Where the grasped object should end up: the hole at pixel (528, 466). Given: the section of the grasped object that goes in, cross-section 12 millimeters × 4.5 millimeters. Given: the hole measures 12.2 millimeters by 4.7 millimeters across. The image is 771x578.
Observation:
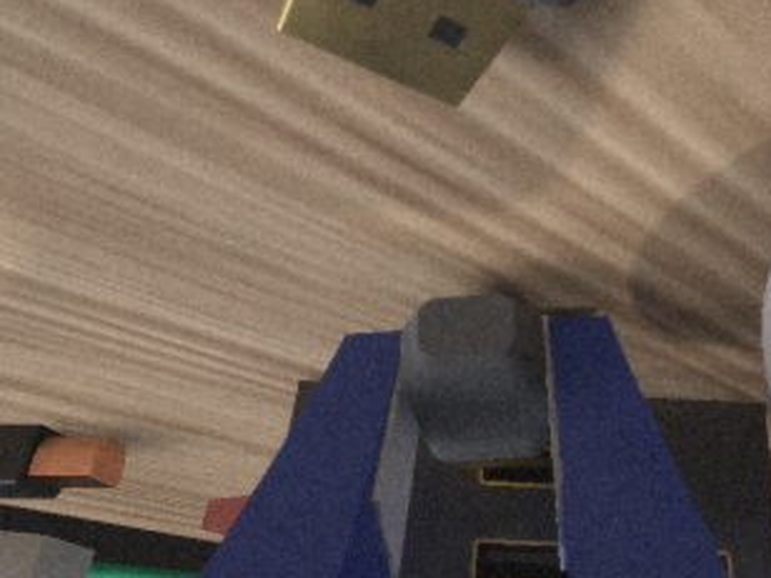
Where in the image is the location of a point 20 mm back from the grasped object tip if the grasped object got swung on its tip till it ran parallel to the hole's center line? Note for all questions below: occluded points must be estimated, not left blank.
x=493, y=397

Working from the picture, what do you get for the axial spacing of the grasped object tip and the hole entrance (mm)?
0.5

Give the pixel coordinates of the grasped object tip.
x=496, y=452

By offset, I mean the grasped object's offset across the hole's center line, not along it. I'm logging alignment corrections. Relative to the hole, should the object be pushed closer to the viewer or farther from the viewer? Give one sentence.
It should be pushed closer to the viewer.

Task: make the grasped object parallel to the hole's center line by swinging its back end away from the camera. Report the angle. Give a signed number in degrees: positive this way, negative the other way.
-1

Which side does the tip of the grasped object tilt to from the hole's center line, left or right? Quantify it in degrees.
3° right

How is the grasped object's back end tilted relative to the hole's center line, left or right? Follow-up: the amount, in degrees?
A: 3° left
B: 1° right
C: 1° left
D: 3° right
A

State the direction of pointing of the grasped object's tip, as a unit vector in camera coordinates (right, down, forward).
[0.03, 0.50, 0.86]

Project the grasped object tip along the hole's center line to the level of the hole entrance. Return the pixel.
x=497, y=453

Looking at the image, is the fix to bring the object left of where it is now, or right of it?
The fix is to bring it right.

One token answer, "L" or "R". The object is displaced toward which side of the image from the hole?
L

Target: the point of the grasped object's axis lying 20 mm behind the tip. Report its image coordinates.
x=482, y=394

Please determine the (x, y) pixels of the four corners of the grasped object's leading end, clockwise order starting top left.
x=453, y=439, x=539, y=433, x=541, y=464, x=453, y=471

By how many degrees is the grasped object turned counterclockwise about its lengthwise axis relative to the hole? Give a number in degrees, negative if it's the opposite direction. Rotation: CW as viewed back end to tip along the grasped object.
6

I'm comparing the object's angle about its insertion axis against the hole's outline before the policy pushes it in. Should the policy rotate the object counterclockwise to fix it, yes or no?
No.
